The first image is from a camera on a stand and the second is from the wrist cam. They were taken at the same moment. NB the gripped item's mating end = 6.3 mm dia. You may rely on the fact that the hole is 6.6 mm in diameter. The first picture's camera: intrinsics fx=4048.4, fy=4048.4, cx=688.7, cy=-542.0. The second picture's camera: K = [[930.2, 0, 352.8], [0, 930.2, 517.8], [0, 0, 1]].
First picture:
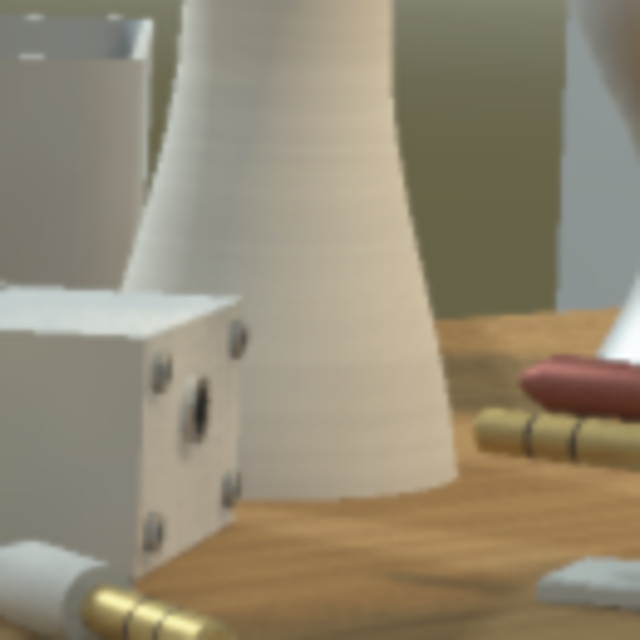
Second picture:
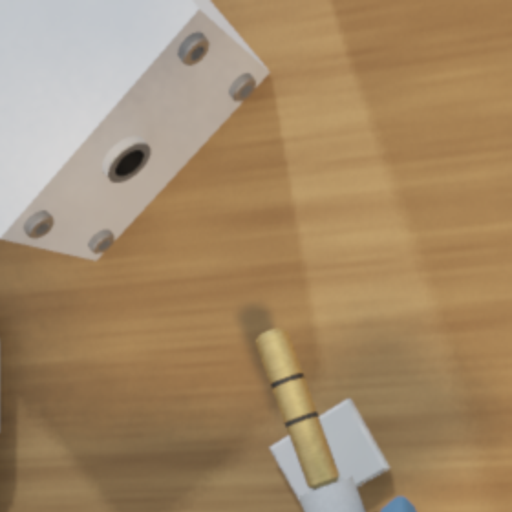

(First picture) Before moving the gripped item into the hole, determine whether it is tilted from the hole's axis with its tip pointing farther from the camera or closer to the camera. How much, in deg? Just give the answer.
Farther, 20°

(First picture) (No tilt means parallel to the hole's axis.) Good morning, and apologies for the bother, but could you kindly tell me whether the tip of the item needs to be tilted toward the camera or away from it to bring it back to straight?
Toward

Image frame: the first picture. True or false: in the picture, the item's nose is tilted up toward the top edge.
True
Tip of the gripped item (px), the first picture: (481, 430)
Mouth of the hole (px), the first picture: (201, 410)
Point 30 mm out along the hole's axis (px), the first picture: (404, 421)
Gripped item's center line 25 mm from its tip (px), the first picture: (632, 448)
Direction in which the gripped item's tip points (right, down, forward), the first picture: [-0.88, 0.01, 0.48]
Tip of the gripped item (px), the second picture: (270, 332)
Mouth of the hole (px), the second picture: (129, 163)
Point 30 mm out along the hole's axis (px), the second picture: (230, 285)
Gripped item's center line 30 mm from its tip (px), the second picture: (325, 486)
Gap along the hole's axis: 41.2 mm
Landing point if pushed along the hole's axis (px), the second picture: (131, 164)
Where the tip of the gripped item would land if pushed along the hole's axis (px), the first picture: (200, 414)
